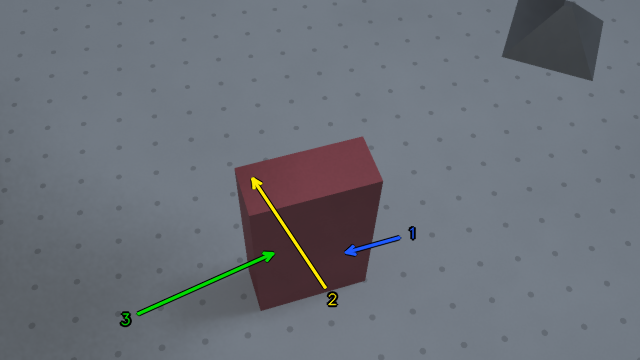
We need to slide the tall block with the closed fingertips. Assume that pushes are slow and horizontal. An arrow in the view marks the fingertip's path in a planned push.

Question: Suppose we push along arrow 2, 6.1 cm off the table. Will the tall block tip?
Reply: Yes
